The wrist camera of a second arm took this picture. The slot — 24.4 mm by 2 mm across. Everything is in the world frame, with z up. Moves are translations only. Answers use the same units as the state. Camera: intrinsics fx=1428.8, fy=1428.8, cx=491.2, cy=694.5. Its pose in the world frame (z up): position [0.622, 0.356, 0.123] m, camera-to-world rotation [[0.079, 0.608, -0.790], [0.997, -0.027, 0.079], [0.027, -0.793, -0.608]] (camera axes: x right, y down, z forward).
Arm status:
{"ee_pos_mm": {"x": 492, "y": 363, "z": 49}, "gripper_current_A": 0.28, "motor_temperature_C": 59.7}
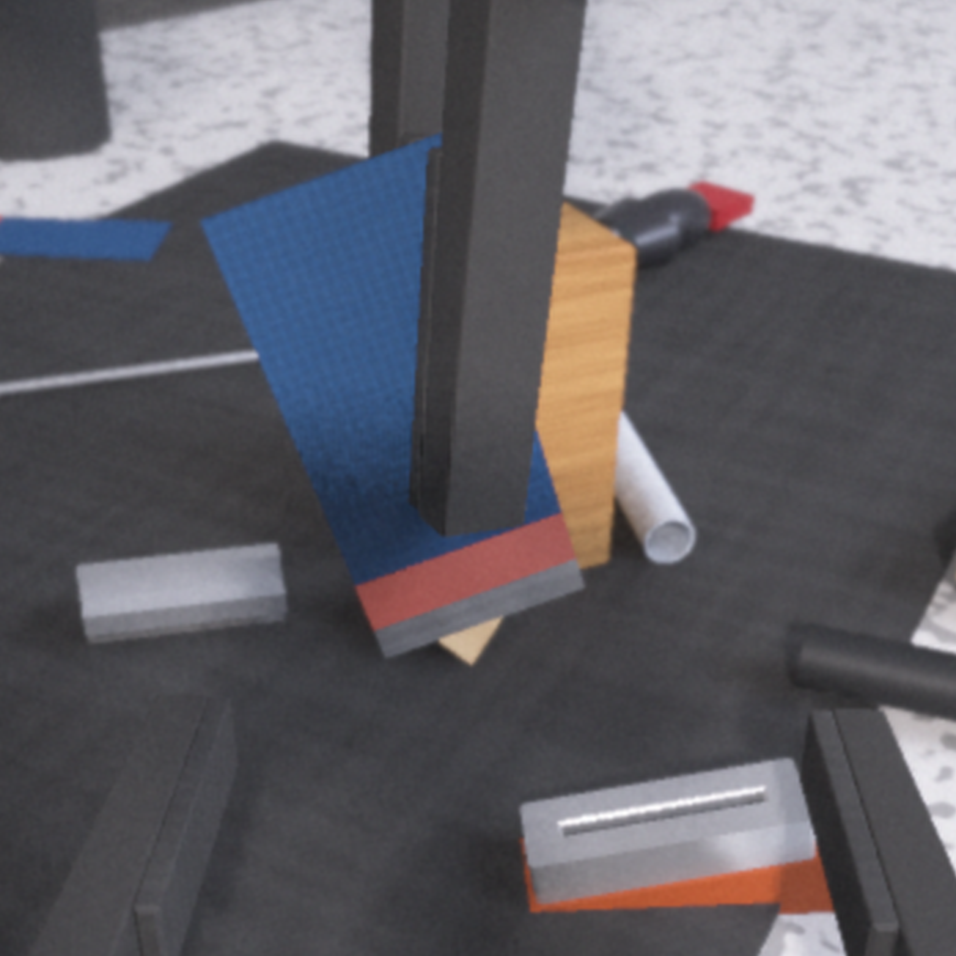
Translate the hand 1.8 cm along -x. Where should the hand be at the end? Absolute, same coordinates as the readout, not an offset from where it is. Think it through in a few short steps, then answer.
Now at {"x": 492, "y": 363, "z": 49}
Move by {"x": -18, "y": 0, "z": 0}
x: 492 - 18 = 474
y: 363 + 0 = 363
z: 49 + 0 = 49
Final answer: {"x": 474, "y": 363, "z": 49}

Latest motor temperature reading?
59.7 C

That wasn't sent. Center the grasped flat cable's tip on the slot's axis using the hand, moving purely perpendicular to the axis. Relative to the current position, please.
{"x": 7, "y": 16, "z": 3}
